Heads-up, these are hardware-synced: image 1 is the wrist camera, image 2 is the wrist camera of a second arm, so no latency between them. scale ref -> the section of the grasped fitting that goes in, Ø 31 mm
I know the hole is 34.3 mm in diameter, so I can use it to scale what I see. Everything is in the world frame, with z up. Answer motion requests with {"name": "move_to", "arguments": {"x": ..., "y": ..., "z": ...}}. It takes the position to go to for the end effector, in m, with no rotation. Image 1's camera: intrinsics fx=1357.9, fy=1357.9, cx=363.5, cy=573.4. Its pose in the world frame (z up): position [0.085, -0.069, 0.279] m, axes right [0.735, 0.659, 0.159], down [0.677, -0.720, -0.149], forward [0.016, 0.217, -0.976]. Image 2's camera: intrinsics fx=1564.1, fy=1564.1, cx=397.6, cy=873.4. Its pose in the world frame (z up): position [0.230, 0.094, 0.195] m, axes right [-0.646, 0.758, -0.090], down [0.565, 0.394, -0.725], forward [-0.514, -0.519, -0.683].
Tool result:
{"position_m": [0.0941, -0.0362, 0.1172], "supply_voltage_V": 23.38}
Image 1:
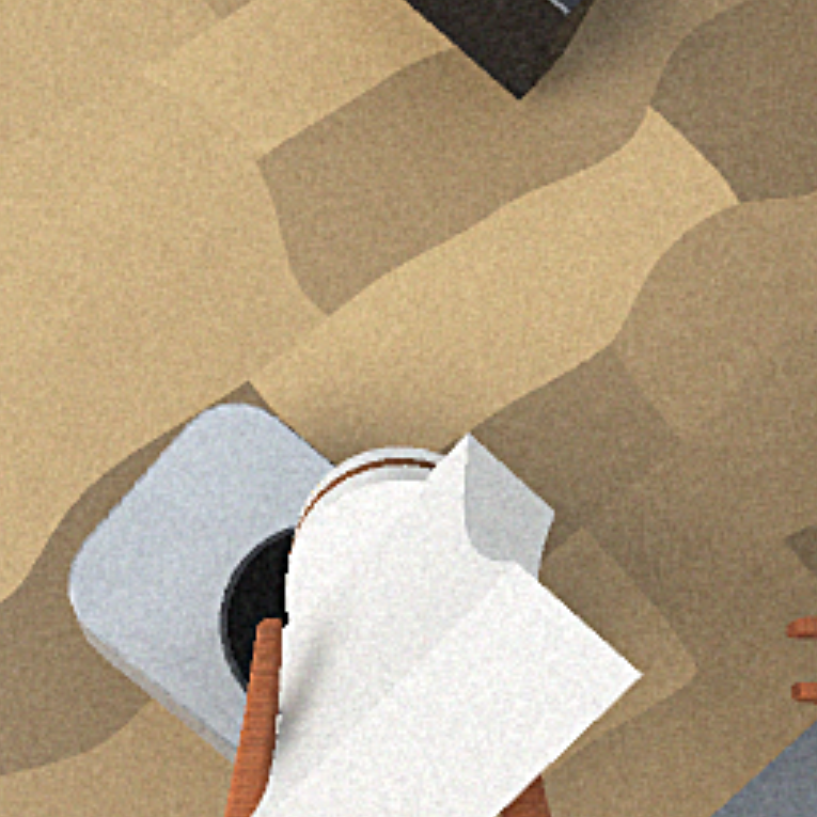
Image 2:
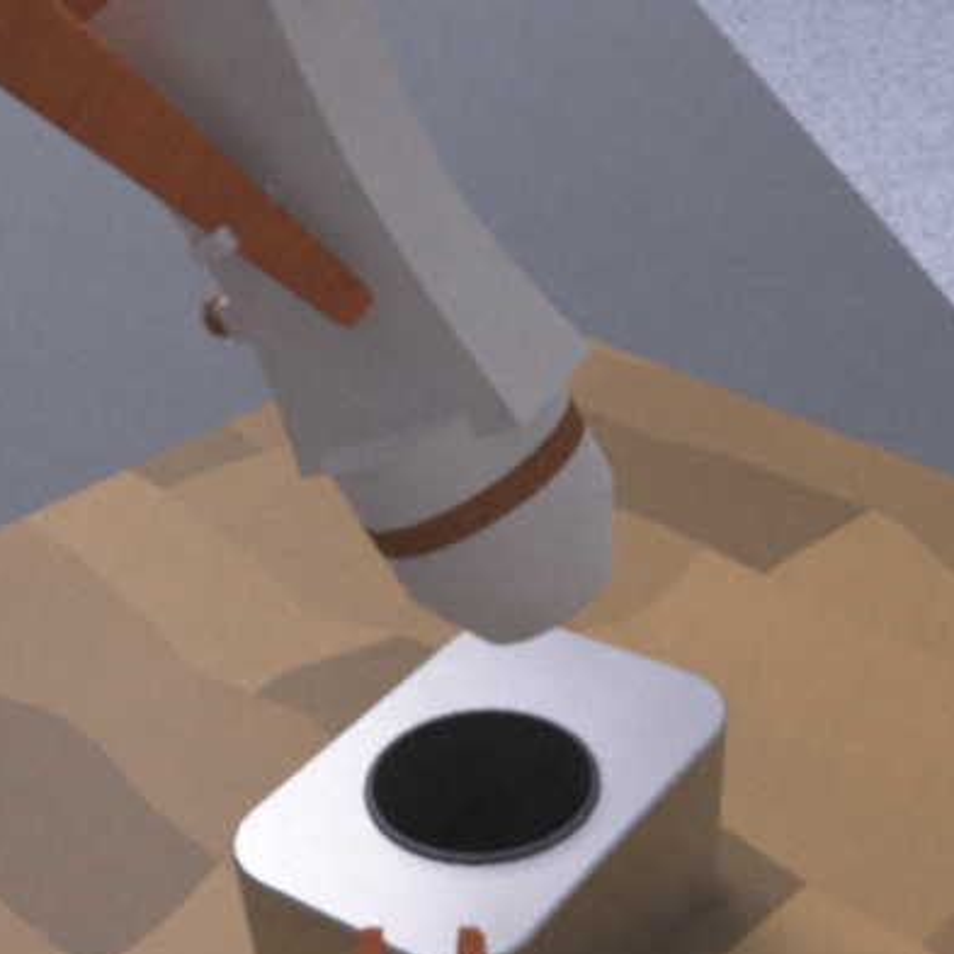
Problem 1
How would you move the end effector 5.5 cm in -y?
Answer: {"name": "move_to", "arguments": {"x": 0.0941, "y": -0.0912, "z": 0.1172}}
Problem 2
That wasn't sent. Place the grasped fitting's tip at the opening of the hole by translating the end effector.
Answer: {"name": "move_to", "arguments": {"x": 0.0960, "y": -0.0484, "z": 0.0807}}
